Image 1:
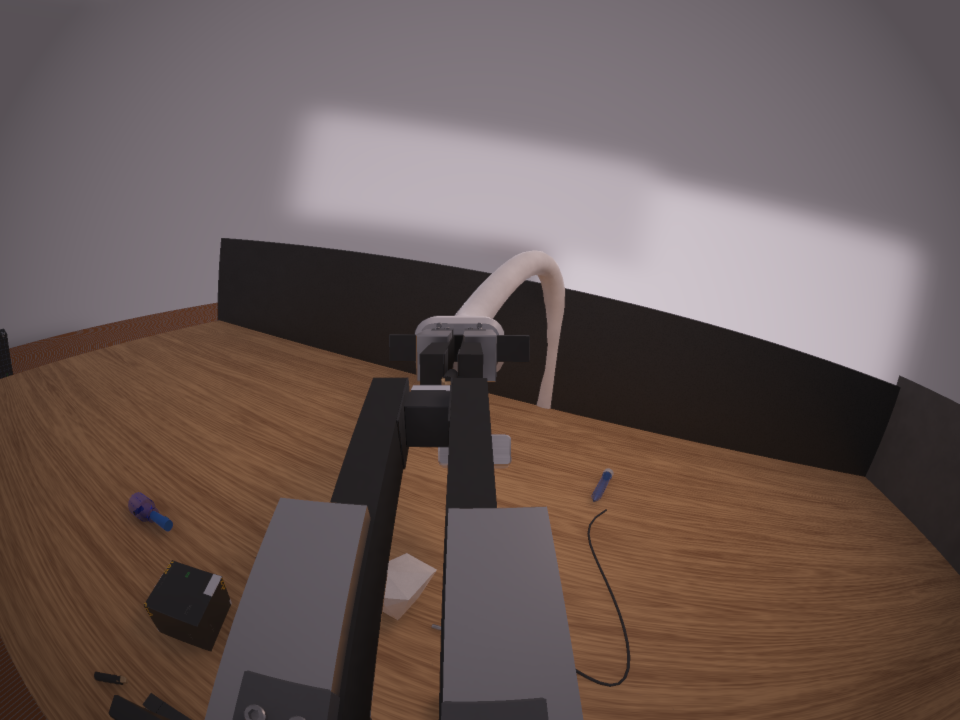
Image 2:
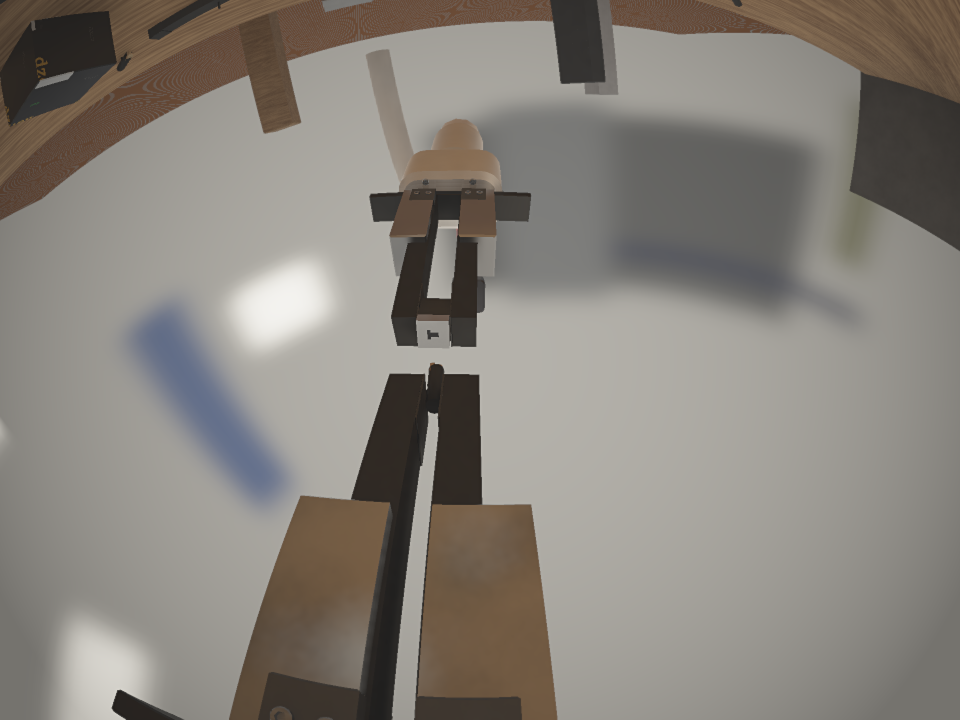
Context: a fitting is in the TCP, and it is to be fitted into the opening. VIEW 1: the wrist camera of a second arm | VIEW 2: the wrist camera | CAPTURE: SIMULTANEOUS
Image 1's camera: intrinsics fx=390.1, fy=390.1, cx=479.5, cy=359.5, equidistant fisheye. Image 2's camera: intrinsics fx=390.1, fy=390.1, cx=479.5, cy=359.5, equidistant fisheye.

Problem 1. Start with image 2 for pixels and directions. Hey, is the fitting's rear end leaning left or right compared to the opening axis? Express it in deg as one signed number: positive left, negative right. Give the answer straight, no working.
-2

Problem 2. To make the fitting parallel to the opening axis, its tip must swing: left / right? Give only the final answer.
Right

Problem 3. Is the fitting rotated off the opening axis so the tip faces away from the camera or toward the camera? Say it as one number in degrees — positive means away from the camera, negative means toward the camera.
6

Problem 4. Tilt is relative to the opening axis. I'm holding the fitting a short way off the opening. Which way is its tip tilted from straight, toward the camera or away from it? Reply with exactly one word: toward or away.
away

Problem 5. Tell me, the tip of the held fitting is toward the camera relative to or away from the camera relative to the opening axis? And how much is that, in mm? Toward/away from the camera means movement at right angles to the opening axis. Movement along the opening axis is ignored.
Toward, 1.0 mm

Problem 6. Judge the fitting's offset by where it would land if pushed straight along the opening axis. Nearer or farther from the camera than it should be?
nearer

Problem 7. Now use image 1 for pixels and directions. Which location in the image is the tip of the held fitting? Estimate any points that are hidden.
(446, 386)

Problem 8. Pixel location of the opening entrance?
(432, 404)

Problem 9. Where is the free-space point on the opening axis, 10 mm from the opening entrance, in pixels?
(434, 396)

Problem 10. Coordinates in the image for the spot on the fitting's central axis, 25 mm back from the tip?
(451, 376)

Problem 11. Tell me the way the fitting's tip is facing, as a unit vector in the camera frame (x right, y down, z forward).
[-0.02, 0.14, -0.99]

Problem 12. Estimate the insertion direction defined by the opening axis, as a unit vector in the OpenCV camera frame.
[0.03, 0.23, -0.97]

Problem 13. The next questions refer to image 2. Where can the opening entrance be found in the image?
(432, 334)

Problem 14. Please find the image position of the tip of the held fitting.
(436, 365)

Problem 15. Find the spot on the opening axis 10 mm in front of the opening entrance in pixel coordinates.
(430, 346)

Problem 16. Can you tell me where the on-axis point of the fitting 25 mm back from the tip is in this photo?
(434, 400)

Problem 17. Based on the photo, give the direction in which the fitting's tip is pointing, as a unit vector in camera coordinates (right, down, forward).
[-0.06, -0.50, 0.86]

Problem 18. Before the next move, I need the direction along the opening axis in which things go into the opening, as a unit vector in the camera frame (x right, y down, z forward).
[0.00, -0.58, 0.81]

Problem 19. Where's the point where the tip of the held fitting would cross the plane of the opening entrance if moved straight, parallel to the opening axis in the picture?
(441, 334)

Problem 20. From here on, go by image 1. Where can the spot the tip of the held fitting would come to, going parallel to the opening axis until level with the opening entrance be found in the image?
(443, 404)
